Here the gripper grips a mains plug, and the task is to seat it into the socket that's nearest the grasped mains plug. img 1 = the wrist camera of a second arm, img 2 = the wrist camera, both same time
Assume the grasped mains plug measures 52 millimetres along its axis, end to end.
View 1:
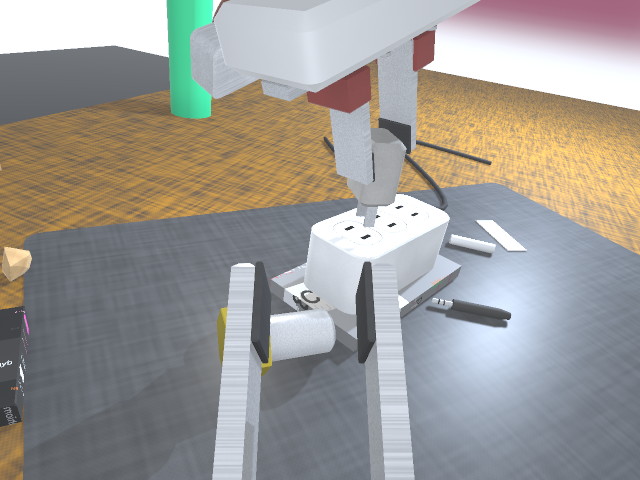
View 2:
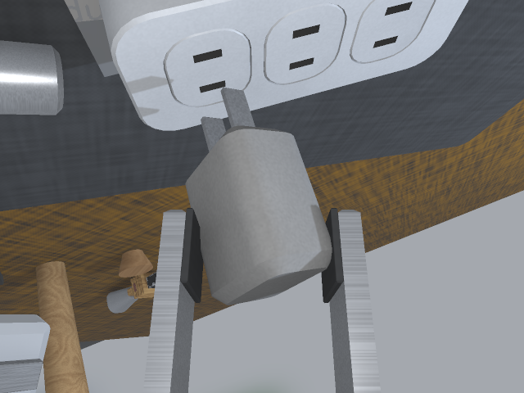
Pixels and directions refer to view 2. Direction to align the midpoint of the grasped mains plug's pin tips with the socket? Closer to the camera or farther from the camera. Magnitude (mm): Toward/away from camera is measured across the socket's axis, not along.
3.1 mm closer
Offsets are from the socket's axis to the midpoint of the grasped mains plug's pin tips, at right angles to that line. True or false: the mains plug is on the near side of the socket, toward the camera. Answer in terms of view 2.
False
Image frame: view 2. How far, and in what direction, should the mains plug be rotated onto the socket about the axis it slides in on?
32 degrees counterclockwise
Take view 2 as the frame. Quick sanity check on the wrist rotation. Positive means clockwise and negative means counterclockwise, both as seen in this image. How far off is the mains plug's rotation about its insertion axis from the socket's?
32°
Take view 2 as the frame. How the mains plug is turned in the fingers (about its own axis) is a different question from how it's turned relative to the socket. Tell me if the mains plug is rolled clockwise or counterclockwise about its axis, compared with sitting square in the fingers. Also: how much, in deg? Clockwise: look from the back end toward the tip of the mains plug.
32° clockwise
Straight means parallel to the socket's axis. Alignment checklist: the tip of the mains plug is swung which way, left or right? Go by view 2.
right
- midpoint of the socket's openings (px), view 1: (357, 232)
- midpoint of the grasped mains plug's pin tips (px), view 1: (364, 221)
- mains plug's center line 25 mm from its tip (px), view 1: (372, 182)
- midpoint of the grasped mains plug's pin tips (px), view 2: (221, 104)
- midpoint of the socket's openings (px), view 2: (210, 72)
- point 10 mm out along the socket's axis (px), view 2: (220, 101)
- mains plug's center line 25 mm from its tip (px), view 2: (244, 184)
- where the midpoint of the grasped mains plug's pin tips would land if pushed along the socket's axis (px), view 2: (212, 79)
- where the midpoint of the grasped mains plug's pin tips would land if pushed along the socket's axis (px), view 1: (361, 234)
